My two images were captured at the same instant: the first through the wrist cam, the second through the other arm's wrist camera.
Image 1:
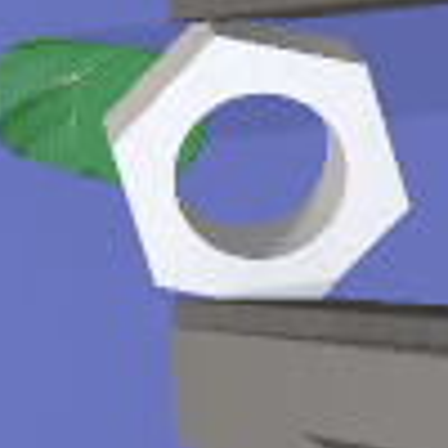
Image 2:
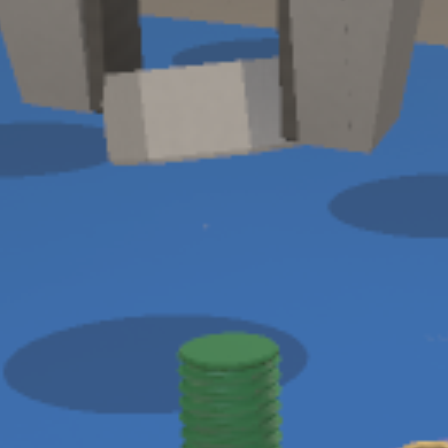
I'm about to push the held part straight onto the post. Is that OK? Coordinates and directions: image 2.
Not yet. Tilt the held part's rear end 4° right and 12° to the near side, pivoting on its leading end. Shift the held part 1 mm right and 1 mm to the far side. Then push it straight on.
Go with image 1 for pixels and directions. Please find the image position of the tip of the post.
(140, 119)
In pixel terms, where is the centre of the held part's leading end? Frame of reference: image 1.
(244, 146)
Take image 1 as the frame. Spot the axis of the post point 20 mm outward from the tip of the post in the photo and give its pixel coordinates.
(281, 149)
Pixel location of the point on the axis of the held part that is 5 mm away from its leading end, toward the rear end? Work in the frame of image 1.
(259, 176)
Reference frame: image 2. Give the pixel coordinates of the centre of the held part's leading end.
(208, 155)
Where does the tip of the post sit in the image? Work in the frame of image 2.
(228, 347)
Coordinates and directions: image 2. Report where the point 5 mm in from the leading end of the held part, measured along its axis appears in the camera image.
(198, 67)
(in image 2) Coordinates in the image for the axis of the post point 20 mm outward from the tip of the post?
(218, 8)
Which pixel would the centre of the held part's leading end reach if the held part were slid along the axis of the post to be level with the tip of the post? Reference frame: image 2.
(214, 352)
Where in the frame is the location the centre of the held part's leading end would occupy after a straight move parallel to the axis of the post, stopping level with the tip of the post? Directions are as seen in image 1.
(164, 129)
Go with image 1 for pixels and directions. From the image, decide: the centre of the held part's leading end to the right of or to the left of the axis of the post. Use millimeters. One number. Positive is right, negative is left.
+1
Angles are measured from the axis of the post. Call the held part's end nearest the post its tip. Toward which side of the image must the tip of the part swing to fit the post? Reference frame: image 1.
Left
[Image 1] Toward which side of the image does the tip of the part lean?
Right
